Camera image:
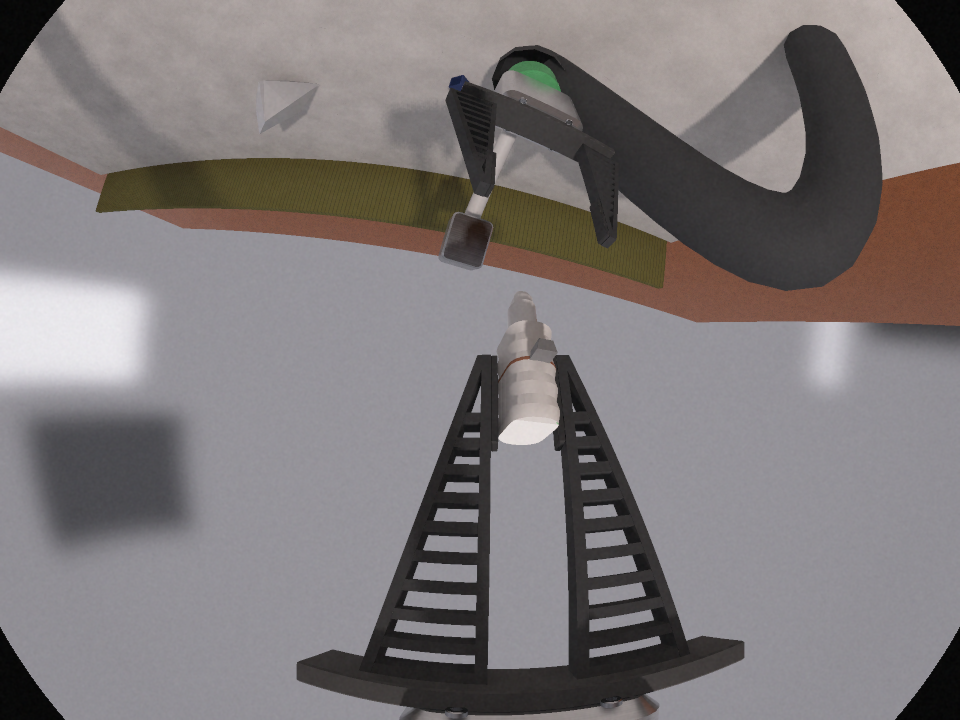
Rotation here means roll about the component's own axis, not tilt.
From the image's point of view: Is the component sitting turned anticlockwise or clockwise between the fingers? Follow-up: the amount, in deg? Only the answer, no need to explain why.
clockwise, 16 degrees

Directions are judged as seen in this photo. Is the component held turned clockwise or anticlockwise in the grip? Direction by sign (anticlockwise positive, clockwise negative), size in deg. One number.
-16

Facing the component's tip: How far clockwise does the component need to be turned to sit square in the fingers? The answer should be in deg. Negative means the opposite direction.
16
